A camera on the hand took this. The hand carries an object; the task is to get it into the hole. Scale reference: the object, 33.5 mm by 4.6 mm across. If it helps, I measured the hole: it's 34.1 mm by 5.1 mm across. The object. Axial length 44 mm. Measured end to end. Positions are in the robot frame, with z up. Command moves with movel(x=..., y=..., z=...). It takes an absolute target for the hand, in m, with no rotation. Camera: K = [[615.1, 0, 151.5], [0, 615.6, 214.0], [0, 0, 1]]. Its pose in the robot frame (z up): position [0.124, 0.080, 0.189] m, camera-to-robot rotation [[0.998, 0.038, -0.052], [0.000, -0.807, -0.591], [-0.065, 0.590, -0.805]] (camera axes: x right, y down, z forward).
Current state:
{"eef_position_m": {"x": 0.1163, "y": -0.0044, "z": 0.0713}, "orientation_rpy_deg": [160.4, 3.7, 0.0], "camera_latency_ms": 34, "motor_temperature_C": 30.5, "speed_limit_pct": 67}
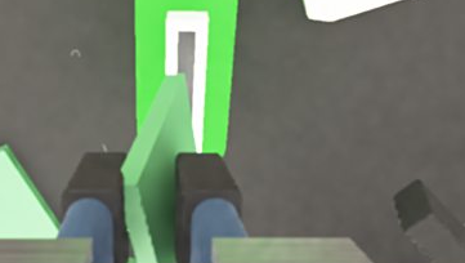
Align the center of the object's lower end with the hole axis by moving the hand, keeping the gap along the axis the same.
movel(x=0.1156, y=0.0006, z=0.0713)
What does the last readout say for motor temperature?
30.5 C
